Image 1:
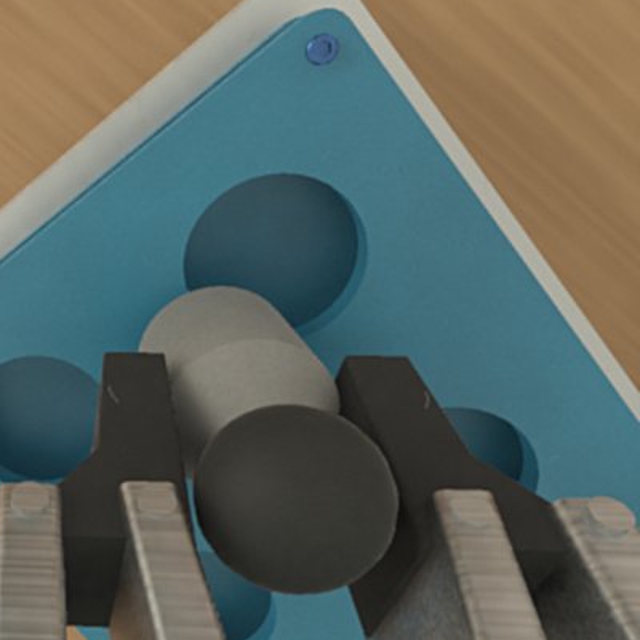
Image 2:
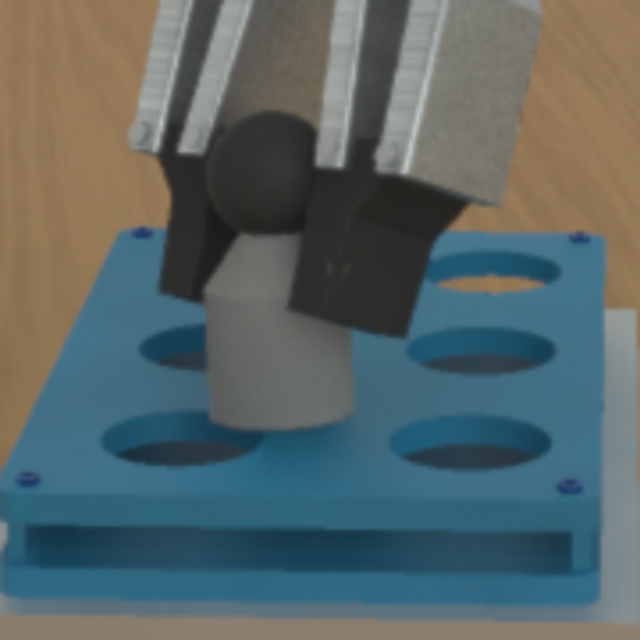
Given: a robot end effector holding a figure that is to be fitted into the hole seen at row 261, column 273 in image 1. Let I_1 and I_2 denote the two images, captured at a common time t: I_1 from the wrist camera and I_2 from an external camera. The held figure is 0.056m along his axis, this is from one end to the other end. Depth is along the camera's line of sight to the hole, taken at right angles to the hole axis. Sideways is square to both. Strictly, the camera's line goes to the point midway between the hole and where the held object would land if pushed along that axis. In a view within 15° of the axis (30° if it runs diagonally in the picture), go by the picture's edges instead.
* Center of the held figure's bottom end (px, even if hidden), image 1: x=212, y=355
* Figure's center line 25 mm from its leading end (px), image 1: x=249, y=423
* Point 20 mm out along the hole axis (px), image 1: x=297, y=291
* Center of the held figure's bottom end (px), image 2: x=282, y=416
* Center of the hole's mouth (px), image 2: x=182, y=438
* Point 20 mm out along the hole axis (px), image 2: x=180, y=332
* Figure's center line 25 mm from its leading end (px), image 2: x=276, y=280
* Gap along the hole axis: 1.9 mm
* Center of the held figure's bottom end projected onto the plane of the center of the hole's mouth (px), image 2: x=282, y=426
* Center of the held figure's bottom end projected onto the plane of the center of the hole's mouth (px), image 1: x=211, y=352

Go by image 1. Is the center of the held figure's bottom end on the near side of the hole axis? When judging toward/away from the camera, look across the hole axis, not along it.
No

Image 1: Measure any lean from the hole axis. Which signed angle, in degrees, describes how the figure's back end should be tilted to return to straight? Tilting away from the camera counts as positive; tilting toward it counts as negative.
-7.2°

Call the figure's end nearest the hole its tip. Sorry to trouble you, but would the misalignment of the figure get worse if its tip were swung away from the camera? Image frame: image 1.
No

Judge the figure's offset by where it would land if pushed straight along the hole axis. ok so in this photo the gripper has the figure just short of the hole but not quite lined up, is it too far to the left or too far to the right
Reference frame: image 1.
too far to the left

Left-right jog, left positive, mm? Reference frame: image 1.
-15.8 mm

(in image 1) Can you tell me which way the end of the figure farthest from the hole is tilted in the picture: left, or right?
Right

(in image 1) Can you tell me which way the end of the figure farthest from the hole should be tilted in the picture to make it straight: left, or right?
Left

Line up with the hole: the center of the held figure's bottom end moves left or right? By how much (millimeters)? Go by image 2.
Left, 18.2 mm

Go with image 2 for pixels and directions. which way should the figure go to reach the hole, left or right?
left
